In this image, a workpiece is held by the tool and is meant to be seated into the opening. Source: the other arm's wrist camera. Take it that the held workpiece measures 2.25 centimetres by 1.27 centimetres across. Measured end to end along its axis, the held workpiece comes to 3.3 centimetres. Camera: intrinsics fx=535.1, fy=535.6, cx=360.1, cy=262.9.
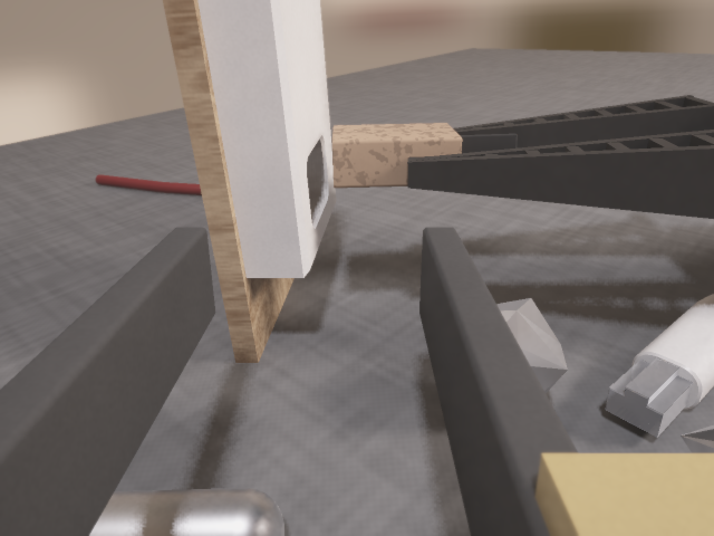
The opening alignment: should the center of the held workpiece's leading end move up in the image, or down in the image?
down
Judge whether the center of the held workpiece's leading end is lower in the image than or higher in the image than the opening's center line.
higher
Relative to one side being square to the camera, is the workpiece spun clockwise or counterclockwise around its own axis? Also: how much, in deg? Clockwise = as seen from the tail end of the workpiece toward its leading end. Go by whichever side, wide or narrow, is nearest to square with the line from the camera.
counterclockwise, 13°
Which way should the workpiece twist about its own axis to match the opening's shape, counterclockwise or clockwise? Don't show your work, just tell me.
counterclockwise
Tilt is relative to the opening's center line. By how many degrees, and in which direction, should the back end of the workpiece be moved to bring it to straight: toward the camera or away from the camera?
7°, toward the camera
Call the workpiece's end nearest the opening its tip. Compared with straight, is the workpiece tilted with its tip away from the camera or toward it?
It's tilted with its tip toward the camera.
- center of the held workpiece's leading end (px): [333, 155]
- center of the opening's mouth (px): [318, 180]
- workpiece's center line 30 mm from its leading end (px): [441, 152]
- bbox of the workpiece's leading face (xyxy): [331, 124, 335, 189]
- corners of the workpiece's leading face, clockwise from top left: [333, 124], [335, 167], [333, 189], [331, 140]
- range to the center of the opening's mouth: 15.4 cm
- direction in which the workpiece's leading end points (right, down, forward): [-1.00, 0.03, -0.02]
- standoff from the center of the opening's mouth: 4.8 mm
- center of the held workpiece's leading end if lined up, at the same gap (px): [335, 179]
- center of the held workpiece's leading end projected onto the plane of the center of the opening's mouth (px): [316, 155]
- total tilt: 7°
